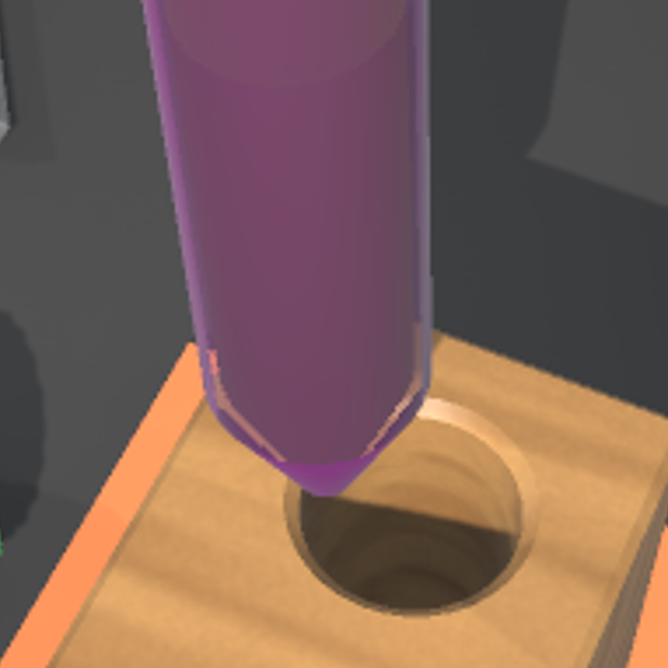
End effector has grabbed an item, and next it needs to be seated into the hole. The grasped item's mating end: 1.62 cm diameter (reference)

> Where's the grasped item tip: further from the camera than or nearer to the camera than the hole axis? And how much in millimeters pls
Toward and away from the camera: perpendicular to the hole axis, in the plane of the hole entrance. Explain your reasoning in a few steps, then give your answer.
Tip at (325, 473), hole at (411, 503)
Gap along the axis ≈ 4.4 mm
Pushed straight in, it lands at (324, 503)
Its miss has a component of 6.1 px nearer to the camera
Scale that way ≈ 11.23 px/mm
Offset = 6.1 / 11.23 = 0.5 mm
Answer: 0.5 mm nearer

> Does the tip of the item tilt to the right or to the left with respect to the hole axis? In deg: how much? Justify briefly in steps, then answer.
Tip at (325, 473)
50 mm back along its center line: (287, 25)
If it were straight, that would be at (339, 21)
The difference has a component of 51.4 px to the left
At about 17.28 px/mm, that's 51.4 / 17.28 = 3.0 mm
Its back end leans asin(3.0 / 50) = 3° that way, so its tip points to the right
Answer: 3 deg right

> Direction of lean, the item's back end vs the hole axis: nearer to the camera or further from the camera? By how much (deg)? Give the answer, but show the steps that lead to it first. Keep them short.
If it were straight, the item would be seen about 32° from end-on
It's seen about 31° from end-on
Its back end leans 32 - 31 = 1° nearer to the camera, so its tip points further from the camera
Answer: 1 deg nearer

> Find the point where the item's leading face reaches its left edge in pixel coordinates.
(299, 473)

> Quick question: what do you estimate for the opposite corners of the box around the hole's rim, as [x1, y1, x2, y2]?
[299, 408, 524, 602]

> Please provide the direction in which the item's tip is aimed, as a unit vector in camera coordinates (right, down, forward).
[0.05, 0.57, 0.82]
